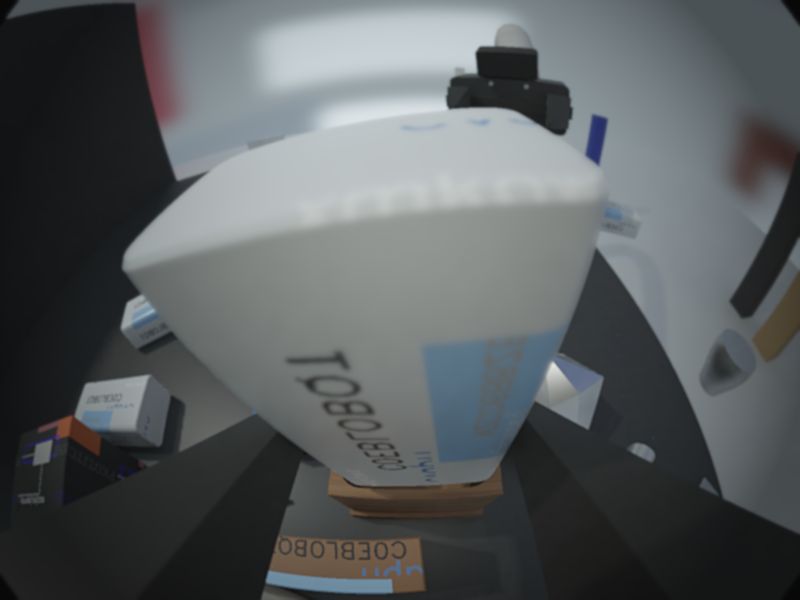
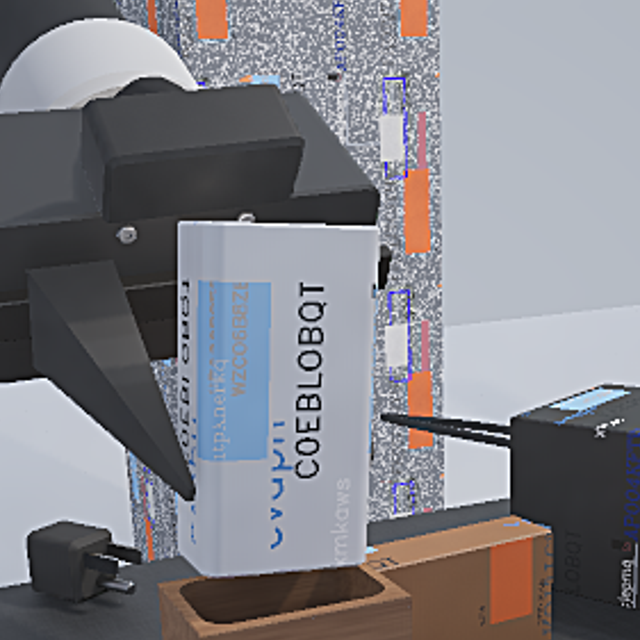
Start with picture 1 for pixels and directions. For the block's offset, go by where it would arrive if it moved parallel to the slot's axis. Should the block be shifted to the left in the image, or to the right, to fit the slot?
It should be shifted to the left.
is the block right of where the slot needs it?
yes
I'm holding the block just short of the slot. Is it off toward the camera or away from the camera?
It's off toward the camera.
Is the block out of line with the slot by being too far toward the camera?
Yes
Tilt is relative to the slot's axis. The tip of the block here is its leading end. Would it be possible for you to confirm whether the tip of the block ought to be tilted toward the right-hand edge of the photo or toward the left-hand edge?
It ought to be tilted toward the left-hand edge.
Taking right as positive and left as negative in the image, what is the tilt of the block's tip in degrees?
5°
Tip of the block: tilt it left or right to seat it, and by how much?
Left by 5°
